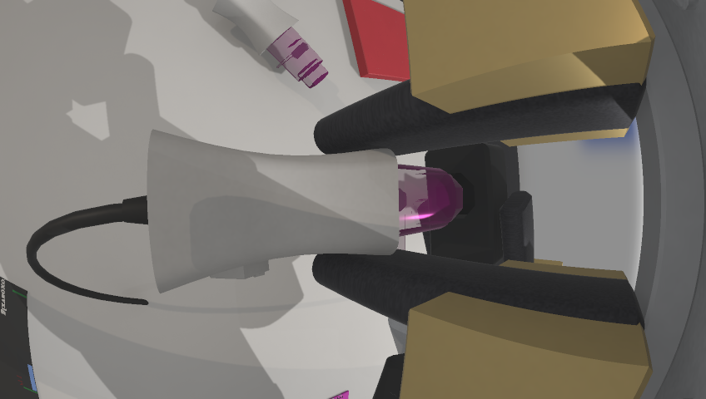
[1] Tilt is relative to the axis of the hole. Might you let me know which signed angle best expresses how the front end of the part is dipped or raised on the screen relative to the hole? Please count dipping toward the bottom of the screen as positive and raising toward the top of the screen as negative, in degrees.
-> +5°

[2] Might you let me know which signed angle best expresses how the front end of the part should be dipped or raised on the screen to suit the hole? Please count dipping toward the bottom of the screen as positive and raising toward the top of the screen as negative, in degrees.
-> -5°
